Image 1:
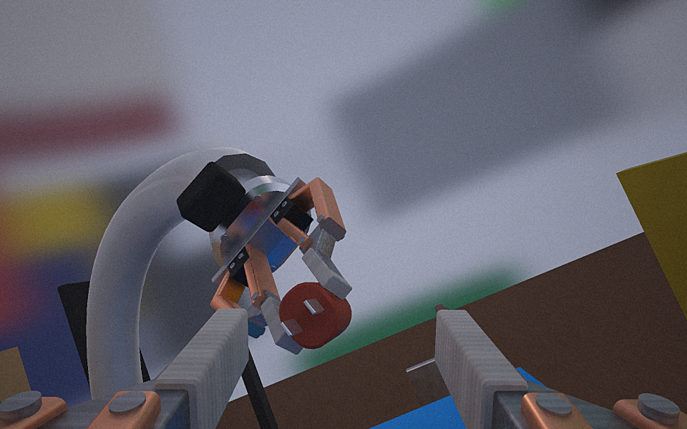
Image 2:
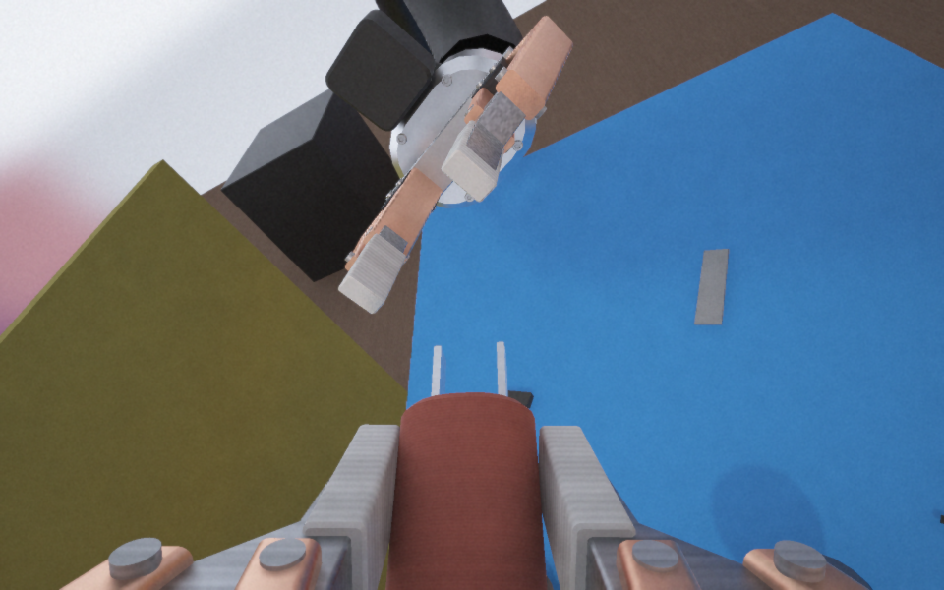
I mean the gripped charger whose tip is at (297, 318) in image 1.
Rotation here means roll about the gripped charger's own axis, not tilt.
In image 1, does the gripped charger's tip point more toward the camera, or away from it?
toward
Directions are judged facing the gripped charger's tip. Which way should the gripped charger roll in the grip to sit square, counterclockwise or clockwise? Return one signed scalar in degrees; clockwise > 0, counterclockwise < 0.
-8
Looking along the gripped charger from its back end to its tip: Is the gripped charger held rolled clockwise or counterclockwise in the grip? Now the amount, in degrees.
counterclockwise, 8 degrees
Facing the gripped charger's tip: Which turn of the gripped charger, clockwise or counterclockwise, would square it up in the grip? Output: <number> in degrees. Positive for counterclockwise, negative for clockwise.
+8
